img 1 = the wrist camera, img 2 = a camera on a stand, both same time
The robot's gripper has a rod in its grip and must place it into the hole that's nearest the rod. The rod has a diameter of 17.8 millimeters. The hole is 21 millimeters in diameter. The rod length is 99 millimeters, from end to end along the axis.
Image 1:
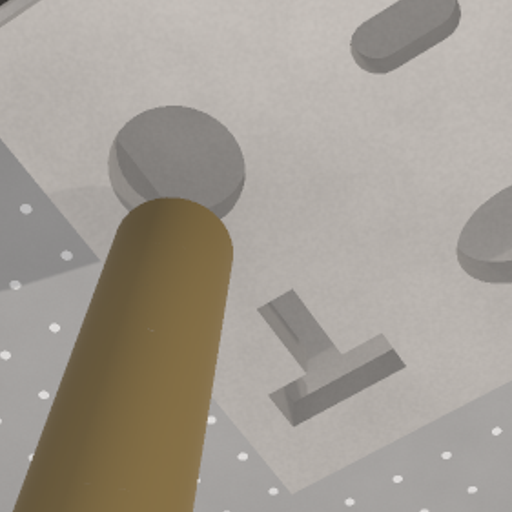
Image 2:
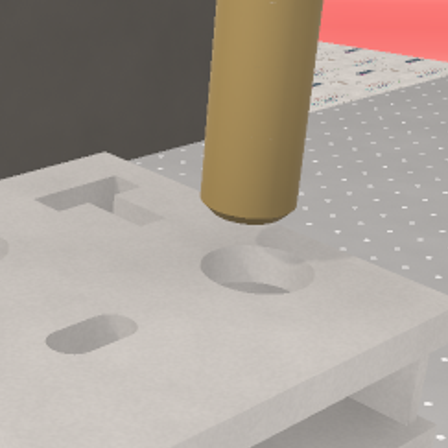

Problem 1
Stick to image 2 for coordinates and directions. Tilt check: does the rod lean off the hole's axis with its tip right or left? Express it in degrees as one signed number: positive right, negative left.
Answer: 0
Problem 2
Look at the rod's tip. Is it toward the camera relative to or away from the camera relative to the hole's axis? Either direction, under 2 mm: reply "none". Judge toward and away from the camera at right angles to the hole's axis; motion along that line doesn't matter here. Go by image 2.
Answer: Away
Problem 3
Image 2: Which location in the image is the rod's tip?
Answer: (247, 210)
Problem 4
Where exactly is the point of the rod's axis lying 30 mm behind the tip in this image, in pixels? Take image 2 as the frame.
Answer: (265, 43)
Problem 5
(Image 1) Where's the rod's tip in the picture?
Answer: (175, 245)
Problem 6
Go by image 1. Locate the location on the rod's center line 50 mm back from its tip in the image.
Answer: (121, 449)
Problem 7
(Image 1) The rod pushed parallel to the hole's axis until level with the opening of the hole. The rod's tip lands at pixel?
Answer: (180, 223)
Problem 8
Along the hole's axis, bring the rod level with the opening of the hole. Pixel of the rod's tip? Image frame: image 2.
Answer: (243, 248)
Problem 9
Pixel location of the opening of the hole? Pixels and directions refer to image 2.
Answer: (257, 269)
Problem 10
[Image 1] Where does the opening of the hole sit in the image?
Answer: (176, 170)
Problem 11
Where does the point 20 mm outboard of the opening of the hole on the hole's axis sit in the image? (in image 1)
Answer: (159, 227)
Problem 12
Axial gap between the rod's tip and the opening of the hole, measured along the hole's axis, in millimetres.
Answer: 7.7 mm
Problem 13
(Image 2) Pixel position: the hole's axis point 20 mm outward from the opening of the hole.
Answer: (269, 162)
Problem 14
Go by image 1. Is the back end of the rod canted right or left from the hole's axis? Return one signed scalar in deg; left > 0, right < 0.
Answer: 0
